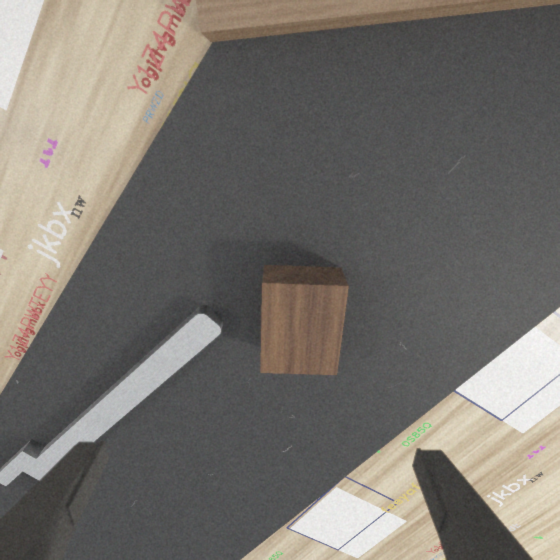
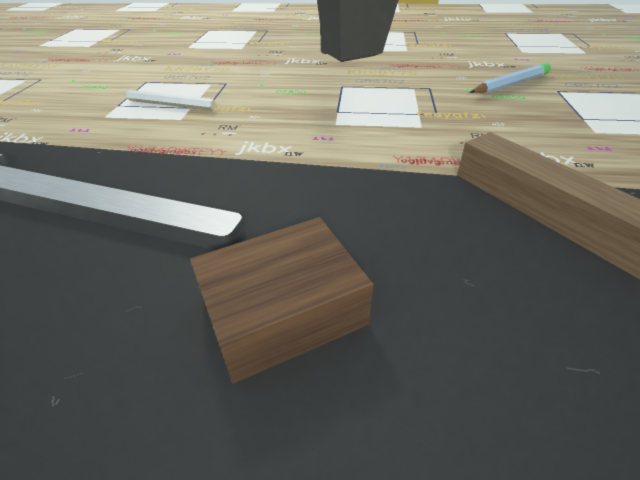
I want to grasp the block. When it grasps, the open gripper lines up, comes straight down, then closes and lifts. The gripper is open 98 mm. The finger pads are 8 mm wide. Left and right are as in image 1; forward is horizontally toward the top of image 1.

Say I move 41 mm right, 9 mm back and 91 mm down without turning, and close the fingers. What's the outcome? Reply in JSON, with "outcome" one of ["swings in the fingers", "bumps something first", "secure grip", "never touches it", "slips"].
{"outcome": "secure grip"}
